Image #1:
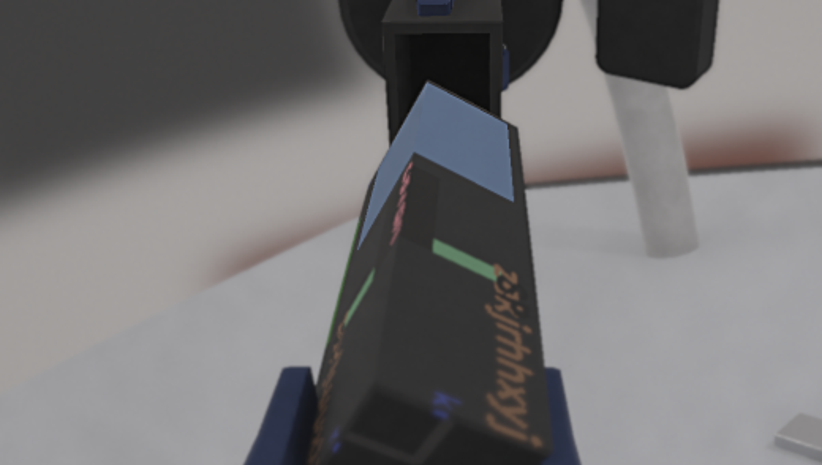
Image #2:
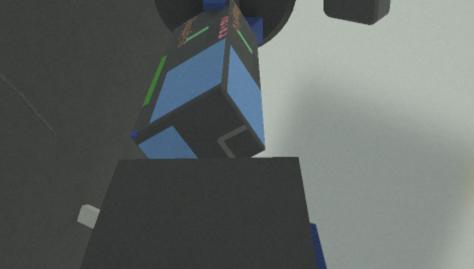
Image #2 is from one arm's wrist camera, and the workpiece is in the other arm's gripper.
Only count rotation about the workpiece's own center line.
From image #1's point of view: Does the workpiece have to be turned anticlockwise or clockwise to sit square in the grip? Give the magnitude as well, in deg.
Anticlockwise, 30.0°
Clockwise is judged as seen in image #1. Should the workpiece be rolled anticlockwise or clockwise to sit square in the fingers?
Anticlockwise
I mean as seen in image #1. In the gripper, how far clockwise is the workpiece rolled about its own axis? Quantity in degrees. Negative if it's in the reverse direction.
30.0
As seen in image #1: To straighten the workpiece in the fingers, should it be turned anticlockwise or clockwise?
Anticlockwise
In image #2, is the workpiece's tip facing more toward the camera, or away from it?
Toward
